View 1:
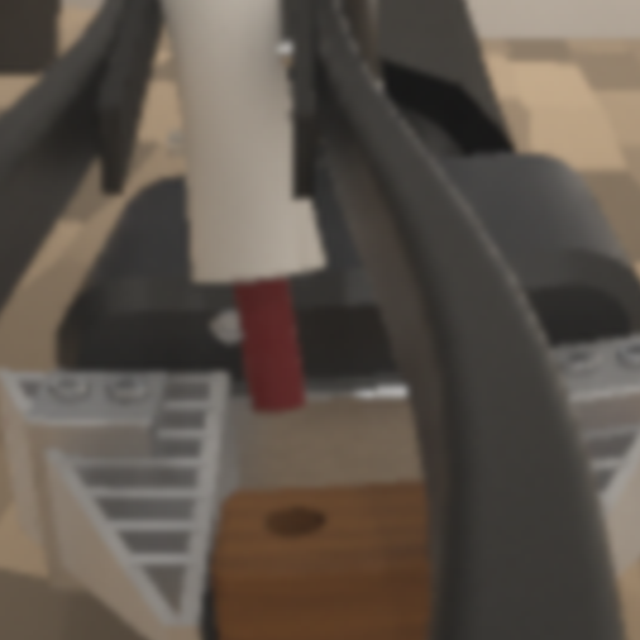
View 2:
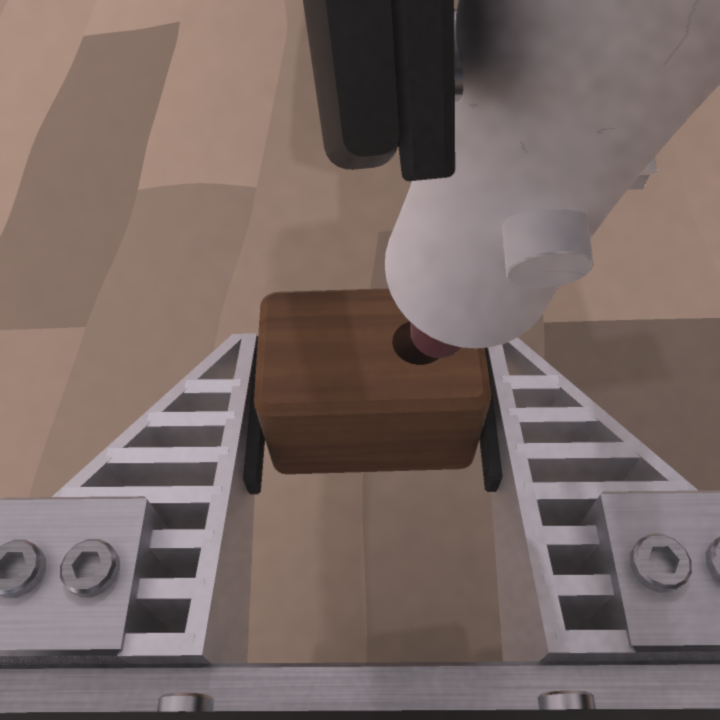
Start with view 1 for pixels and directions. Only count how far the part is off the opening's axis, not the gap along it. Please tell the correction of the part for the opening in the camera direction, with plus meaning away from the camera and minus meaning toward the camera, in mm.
-7 mm

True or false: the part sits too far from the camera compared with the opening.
True

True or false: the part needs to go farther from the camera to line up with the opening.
False

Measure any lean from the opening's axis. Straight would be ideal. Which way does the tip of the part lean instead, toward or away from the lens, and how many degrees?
Toward the lens, 15°

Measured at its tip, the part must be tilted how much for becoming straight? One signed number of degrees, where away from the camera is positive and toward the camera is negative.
+15°

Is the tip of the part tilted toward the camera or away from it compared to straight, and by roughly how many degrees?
Toward the camera, 15°

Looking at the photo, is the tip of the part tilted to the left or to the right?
To the right.
